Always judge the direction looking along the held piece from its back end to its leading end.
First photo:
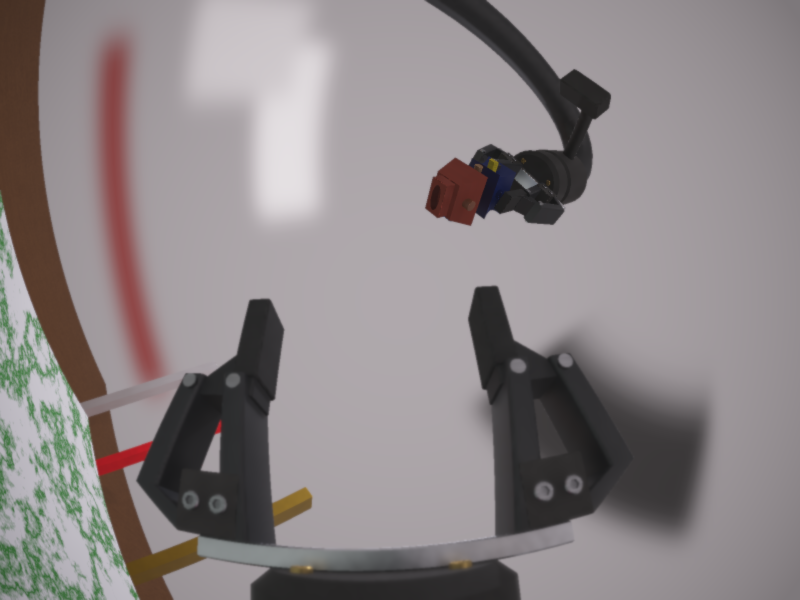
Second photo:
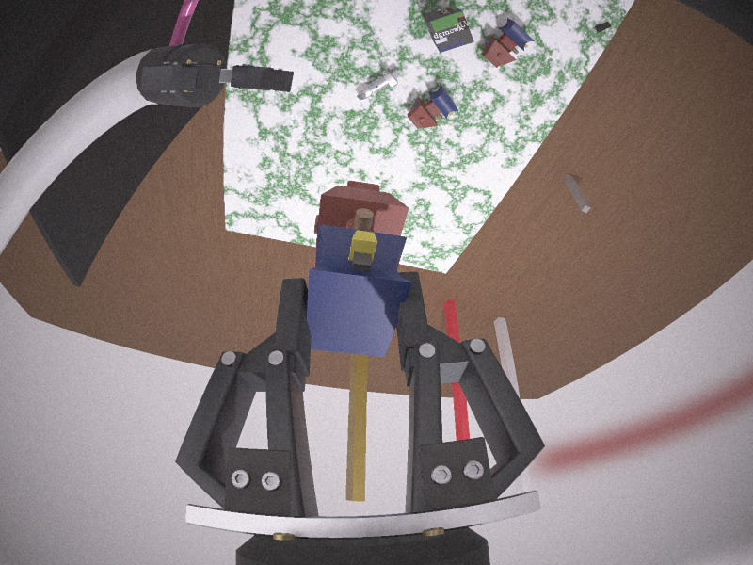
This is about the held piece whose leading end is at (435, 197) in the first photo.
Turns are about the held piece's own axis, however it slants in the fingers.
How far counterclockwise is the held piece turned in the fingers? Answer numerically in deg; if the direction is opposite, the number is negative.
-12
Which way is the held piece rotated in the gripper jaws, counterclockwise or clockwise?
clockwise
